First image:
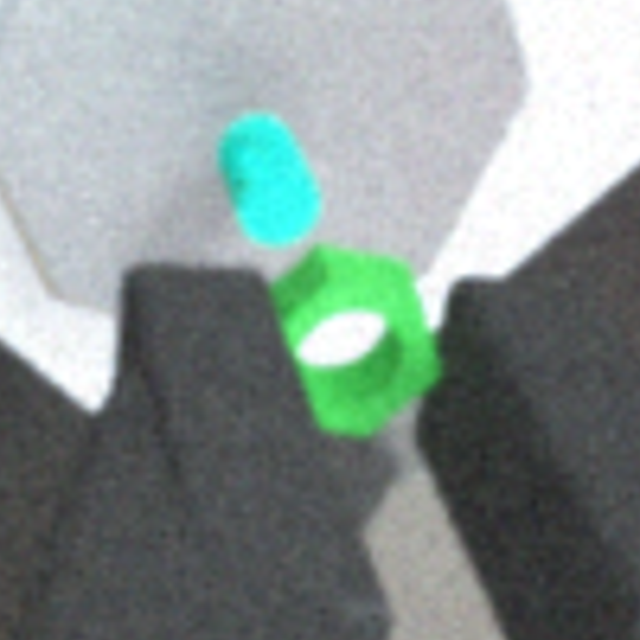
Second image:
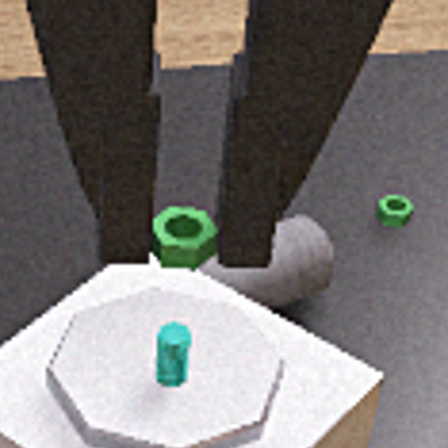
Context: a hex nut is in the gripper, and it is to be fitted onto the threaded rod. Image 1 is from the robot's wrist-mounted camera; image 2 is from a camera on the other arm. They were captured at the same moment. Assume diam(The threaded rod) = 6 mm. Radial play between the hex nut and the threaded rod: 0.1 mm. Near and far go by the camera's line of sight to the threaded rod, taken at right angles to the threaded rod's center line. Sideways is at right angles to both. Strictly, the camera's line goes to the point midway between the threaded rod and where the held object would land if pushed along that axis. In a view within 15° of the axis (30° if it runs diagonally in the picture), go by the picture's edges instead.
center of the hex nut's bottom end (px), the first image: (333, 319)
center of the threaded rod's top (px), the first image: (279, 210)
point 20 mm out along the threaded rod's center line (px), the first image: (339, 350)
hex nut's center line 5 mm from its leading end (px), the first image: (351, 360)
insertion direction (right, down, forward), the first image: [-0.03, -0.55, 0.83]
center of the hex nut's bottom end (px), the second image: (181, 251)
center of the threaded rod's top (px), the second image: (174, 333)
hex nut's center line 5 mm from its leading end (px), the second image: (183, 227)
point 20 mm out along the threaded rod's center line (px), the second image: (182, 242)
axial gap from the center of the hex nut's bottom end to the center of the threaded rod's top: 17.5 mm
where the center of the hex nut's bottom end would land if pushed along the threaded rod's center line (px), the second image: (174, 329)
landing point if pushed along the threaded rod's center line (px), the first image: (281, 199)
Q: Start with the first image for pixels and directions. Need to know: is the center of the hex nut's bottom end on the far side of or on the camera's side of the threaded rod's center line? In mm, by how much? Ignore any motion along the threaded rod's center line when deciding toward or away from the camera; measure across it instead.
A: camera's side, 0.7 mm
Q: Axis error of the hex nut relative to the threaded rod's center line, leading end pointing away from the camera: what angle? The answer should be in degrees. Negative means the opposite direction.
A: 0
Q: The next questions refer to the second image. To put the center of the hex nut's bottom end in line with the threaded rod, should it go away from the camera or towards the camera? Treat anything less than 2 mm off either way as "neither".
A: neither
